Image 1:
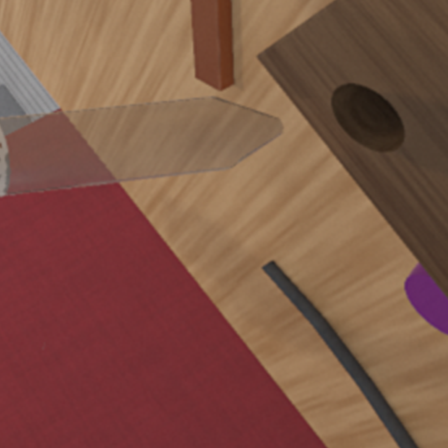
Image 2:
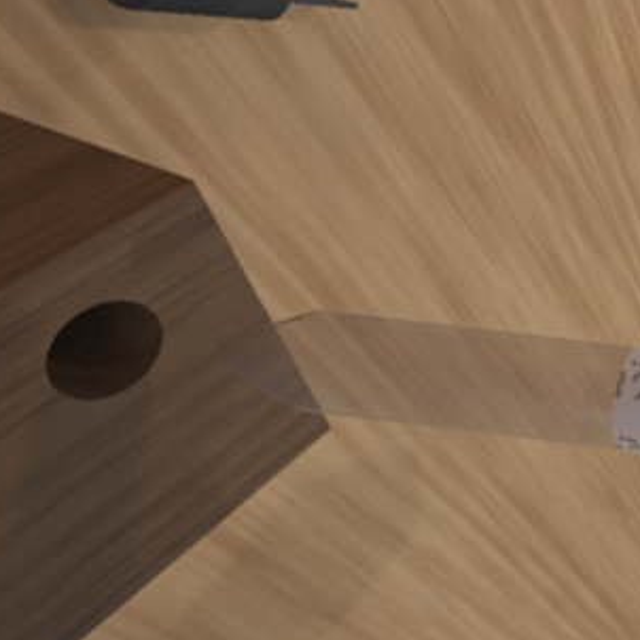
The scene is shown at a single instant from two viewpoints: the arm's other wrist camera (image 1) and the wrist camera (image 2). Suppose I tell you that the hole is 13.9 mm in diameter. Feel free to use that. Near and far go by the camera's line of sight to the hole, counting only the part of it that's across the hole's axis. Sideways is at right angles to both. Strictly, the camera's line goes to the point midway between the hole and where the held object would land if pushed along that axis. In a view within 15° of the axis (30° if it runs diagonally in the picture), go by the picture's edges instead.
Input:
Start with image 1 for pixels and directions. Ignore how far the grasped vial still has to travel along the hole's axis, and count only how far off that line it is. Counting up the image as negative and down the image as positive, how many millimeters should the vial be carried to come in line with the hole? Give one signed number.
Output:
+6 mm
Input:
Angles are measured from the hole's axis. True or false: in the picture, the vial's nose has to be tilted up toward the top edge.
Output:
True
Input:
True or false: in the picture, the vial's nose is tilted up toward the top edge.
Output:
False
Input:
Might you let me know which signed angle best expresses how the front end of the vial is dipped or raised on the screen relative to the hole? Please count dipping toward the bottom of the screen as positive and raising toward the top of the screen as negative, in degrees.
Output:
+19°
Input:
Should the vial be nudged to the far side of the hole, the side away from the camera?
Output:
No
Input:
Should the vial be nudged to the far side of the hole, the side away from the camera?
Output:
No
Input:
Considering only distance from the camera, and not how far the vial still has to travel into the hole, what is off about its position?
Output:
It is too far from the camera
